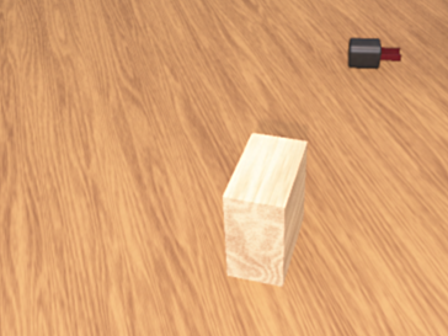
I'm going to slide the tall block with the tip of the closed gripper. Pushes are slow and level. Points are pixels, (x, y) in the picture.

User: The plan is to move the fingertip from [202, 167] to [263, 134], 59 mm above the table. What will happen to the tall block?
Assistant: It slides, and turns clockwise by about 15° (seen from above).
